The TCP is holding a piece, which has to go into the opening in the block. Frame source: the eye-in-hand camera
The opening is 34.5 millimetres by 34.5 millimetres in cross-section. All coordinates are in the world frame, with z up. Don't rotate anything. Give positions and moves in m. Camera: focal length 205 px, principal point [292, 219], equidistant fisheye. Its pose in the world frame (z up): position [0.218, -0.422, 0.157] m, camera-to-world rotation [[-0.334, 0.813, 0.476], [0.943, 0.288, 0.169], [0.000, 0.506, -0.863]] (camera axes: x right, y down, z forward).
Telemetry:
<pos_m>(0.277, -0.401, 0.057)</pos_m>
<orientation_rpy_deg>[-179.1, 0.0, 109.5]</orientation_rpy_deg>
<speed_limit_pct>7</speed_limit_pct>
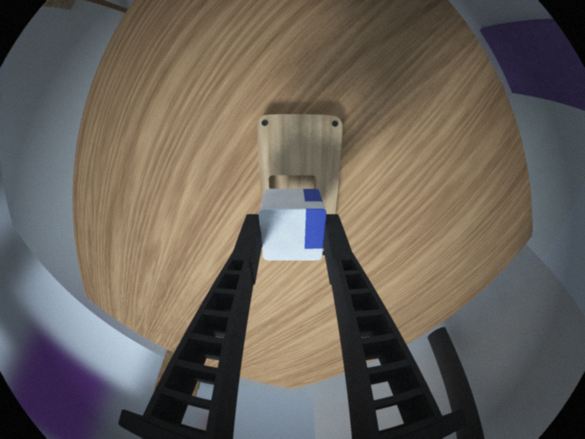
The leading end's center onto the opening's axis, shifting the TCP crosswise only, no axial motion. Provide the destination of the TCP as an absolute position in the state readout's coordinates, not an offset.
(0.277, -0.401, 0.057)
